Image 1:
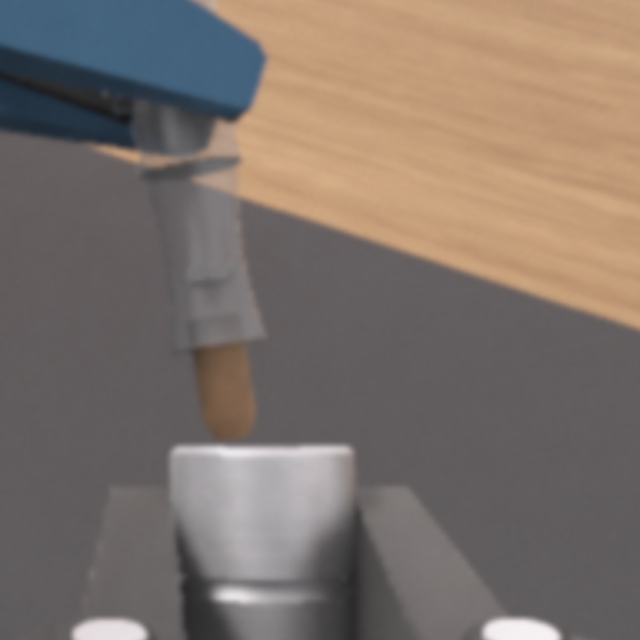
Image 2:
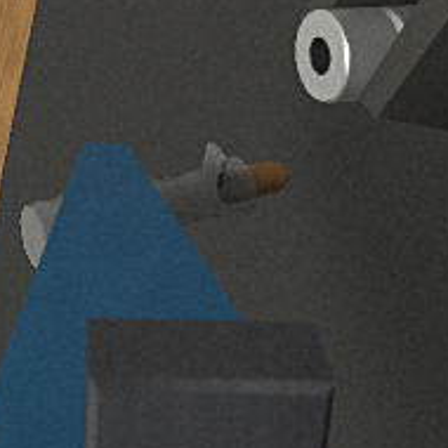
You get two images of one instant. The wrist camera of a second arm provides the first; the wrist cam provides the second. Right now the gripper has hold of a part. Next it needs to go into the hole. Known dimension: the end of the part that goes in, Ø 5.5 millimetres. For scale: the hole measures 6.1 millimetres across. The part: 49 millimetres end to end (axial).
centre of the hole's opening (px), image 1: [262, 447]
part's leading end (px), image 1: [232, 438]
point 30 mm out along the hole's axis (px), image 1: [260, 101]
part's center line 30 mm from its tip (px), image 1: [187, 150]
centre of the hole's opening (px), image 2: [319, 55]
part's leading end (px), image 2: [283, 173]
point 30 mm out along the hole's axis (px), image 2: [154, 66]
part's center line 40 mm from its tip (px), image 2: [83, 225]
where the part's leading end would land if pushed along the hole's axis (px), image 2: [285, 173]
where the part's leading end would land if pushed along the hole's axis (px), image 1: [232, 442]

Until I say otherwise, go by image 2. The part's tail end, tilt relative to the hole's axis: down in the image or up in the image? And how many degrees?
down, 6.6°

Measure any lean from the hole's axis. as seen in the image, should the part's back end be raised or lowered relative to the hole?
it should be raised.

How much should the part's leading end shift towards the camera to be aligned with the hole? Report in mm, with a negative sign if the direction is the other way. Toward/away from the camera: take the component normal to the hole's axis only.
15.6

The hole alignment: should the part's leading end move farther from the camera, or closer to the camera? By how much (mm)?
closer, 15.6 mm

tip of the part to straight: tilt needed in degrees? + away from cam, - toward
-5.6°

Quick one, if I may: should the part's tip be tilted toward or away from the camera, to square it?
Toward

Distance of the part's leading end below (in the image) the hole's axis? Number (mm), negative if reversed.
19.3

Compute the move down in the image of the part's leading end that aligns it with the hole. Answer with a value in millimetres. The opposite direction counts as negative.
-19.3

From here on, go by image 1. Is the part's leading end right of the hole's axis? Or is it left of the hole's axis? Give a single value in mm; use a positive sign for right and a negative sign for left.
-2.8

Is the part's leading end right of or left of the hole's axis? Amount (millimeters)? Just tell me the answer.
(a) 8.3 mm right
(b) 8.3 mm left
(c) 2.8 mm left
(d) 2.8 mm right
c
